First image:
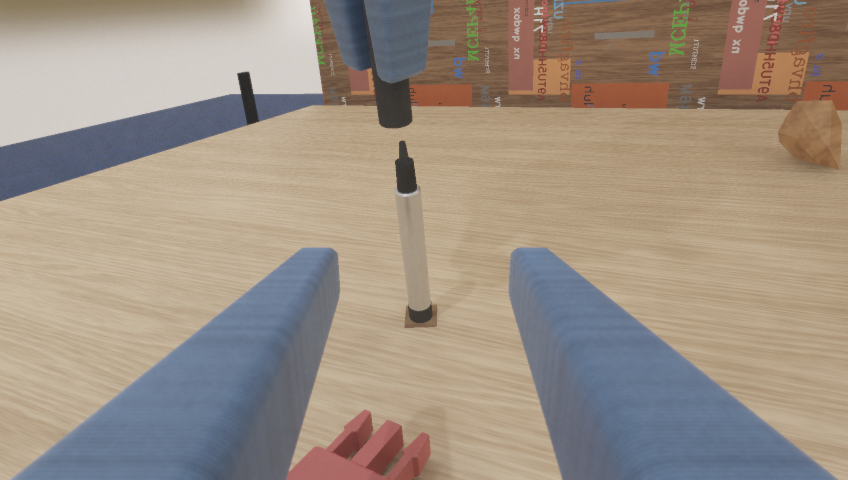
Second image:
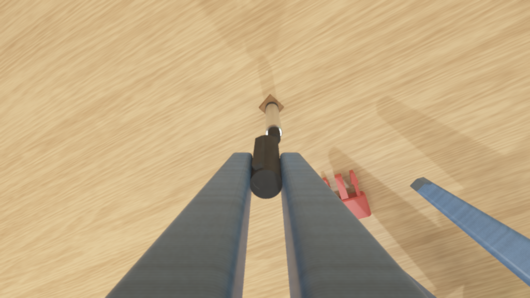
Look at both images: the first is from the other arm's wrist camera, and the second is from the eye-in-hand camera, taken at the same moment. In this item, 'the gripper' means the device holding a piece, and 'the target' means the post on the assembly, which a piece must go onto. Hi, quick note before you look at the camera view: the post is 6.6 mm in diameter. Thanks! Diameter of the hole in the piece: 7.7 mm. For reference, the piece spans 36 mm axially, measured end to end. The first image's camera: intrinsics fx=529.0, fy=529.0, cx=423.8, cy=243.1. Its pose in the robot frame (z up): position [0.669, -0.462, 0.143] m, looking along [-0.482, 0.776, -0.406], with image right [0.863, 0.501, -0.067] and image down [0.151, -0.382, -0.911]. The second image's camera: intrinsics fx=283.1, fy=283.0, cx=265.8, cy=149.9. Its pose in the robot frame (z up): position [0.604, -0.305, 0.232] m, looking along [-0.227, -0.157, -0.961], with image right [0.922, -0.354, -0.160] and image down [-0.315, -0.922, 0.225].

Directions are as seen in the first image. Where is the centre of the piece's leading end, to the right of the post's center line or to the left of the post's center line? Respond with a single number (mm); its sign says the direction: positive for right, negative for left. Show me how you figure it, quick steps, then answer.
Leading end at (395, 122), post at (402, 142)
Gap along the axis ≈ 5.2 mm
Pushed straight on, it lands at (397, 137)
Its miss has a component of 4.0 px left
Scale that way ≈ 3.17 px/mm
Offset = 4.0 / 3.17 = 1.3 mm
So: -1.3
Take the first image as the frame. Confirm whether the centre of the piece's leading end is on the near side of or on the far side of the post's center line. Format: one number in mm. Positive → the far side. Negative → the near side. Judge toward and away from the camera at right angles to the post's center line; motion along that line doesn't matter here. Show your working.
The first image: leading end at (395, 122), post at (402, 142)
The second image: leading end at (266, 145), post at (274, 144)
Let g be the gap along the axis, d the offset away from the first image's camera, and s the offset to the right in the first image
s ≈ -1.3 mm
In the first image it looks 6.3 mm out along the axis: 0.91 g + 0.42 d = 6.3
In the second image it looks -3.7 mm across the axis (right is positive): -0.77 d + 0.63 s = -3.7
Solving: g = 5.2 mm, d = 3.7 mm
So: 3.7
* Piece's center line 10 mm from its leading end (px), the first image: (392, 90)
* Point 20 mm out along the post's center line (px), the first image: (395, 78)
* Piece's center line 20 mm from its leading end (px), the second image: (266, 164)
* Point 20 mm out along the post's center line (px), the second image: (276, 161)
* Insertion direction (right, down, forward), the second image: [0.00, -0.36, 0.93]
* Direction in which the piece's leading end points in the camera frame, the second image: [0.01, -0.36, 0.93]
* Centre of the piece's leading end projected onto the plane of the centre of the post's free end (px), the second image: (266, 141)
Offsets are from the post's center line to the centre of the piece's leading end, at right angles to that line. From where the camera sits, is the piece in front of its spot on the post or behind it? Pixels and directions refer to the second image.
in front
